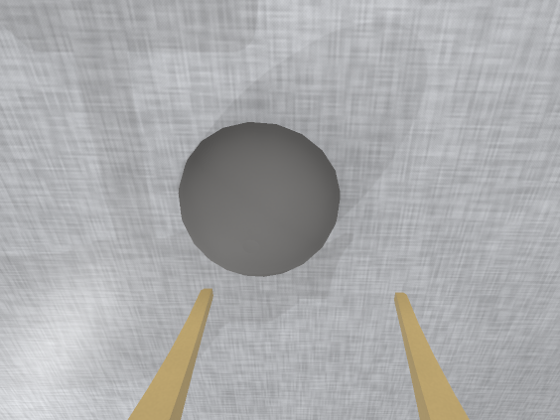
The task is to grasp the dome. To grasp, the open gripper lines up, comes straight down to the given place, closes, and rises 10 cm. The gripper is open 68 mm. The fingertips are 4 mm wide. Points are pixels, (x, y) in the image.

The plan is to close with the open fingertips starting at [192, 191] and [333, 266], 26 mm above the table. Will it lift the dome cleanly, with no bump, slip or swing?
No.
